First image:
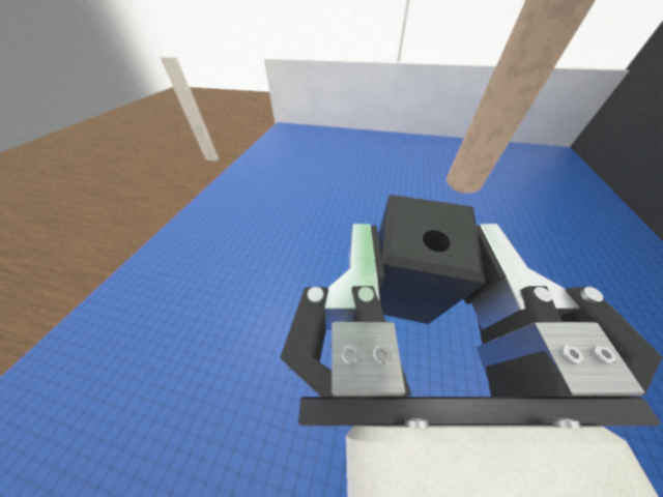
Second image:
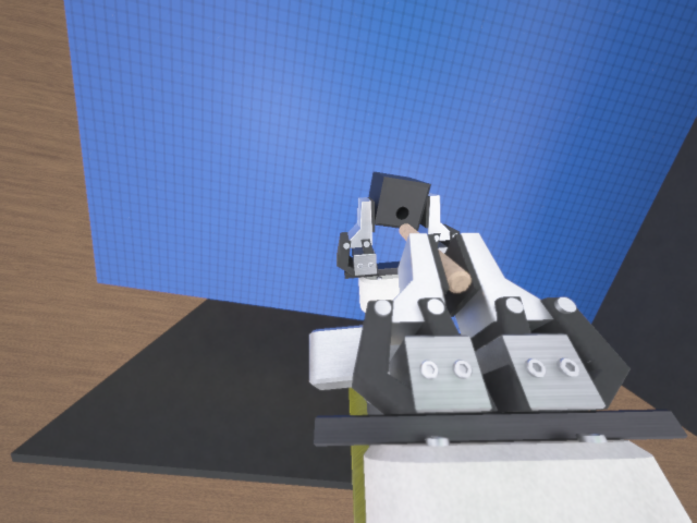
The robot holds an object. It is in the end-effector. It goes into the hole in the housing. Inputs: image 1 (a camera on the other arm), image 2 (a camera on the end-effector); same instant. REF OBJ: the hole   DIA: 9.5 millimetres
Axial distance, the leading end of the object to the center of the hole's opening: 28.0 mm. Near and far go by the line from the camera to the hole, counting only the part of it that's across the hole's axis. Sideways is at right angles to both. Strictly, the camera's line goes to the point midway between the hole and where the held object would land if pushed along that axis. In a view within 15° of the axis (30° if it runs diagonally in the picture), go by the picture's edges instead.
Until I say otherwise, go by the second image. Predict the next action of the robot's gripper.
Swing the object's back end 4° down in the image, pivoting on its leading end. Shift the object 5.2 mm right and 3.6 mm up in the image. Then push it straight in.
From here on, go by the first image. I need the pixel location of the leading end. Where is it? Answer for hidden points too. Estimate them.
(461, 185)
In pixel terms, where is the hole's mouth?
(436, 240)
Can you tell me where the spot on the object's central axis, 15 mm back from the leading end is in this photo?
(496, 119)
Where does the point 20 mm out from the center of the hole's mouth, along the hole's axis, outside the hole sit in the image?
(463, 199)
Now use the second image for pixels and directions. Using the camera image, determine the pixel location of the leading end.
(405, 229)
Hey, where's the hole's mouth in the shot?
(402, 213)
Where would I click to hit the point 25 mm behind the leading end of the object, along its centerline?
(416, 240)
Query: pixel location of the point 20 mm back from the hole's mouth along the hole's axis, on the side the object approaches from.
(410, 220)
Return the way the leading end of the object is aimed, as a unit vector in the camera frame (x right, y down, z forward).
[-0.01, -0.36, 0.93]
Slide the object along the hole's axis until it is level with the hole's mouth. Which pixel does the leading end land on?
(394, 218)
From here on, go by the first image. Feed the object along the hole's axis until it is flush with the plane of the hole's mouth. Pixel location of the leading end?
(423, 248)
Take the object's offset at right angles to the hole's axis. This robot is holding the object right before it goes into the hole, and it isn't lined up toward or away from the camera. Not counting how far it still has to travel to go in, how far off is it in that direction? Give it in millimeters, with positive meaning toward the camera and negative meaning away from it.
+5.9 mm
